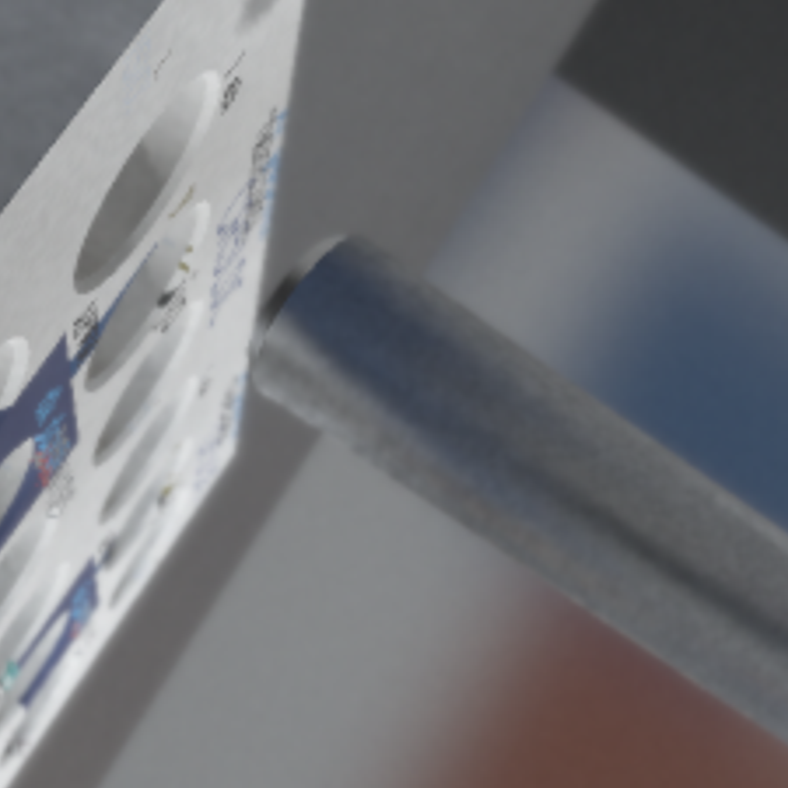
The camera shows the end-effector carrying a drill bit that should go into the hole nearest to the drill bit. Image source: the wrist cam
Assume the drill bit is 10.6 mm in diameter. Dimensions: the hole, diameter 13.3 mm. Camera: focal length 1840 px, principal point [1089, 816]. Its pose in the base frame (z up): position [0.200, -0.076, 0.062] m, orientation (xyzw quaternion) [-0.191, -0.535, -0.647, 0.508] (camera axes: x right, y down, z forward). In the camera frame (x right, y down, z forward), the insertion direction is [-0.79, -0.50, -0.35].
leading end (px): [294, 300]
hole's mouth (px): [148, 183]
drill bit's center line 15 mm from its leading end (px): [524, 458]
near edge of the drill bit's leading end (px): [275, 288]
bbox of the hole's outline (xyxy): [78, 79, 214, 286]
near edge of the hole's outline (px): [124, 168]
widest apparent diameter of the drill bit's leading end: 149 px
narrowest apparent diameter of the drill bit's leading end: 42 px
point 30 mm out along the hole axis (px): [630, 491]
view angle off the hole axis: 79.1°
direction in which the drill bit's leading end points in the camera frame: [-0.80, -0.56, -0.22]
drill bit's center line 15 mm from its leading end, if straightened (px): [531, 451]
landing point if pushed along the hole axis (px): [138, 202]
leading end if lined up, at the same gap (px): [303, 283]
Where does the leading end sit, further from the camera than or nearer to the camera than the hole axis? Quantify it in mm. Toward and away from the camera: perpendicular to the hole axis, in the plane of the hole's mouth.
0.5 mm further
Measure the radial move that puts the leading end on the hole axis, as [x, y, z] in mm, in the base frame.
[-0.9, -0.8, 0.0]
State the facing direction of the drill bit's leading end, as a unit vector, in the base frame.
[-0.08, 0.12, -0.99]
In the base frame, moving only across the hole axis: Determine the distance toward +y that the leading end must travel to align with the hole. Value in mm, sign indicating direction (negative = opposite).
-0.8
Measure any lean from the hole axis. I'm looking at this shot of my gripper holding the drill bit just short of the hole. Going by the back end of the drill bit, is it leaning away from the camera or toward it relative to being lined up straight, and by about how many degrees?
Toward the camera, 8.1°
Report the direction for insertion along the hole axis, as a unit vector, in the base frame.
[0.00, 0.00, -1.00]
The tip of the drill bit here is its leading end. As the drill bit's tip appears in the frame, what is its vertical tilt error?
Tip tilted up
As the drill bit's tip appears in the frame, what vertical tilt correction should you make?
Tip tilted down
